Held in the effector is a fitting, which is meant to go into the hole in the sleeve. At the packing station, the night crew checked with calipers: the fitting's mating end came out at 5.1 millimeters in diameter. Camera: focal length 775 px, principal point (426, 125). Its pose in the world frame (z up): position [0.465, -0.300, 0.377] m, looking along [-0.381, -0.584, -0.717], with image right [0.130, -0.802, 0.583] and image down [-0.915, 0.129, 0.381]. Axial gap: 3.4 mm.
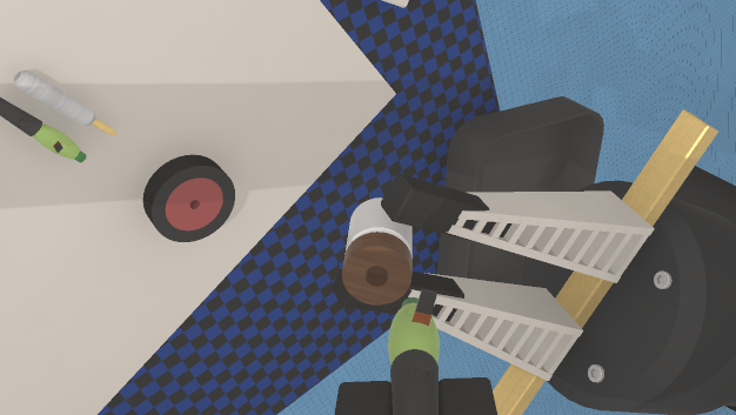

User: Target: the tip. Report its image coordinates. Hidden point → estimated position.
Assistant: (412, 307)
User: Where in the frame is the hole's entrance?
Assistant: (377, 276)
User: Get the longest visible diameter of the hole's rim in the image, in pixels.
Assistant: 24 px
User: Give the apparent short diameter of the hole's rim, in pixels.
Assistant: 20 px
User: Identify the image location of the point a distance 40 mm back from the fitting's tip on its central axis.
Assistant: (415, 406)
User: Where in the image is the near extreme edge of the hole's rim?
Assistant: (377, 265)
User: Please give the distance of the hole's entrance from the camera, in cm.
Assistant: 17.3 cm
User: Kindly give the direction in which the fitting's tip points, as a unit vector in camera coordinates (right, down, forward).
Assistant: [-0.03, -0.18, 0.98]
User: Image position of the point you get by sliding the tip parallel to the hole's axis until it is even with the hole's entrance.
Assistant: (412, 298)
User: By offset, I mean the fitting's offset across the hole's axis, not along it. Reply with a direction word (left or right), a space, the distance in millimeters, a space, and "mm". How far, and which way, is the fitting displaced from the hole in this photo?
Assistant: right 8.1 mm
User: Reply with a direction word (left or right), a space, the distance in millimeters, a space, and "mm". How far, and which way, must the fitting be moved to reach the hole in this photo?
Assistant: left 8.1 mm
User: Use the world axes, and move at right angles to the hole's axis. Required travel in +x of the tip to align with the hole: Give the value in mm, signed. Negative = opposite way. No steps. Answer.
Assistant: 4.8
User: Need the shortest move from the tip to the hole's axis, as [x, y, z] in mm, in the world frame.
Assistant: [4.8, 7.0, -4.9]
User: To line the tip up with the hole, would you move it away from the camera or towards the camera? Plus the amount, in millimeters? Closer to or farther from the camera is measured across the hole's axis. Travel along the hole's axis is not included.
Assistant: Towards, 5.5 mm
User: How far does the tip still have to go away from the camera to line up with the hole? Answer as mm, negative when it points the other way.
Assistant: -5.5
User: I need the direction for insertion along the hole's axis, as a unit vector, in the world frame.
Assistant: [0.00, -0.58, -0.82]
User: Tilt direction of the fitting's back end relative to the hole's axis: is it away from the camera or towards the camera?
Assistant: Towards
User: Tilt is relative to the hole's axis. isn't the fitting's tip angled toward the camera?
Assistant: no
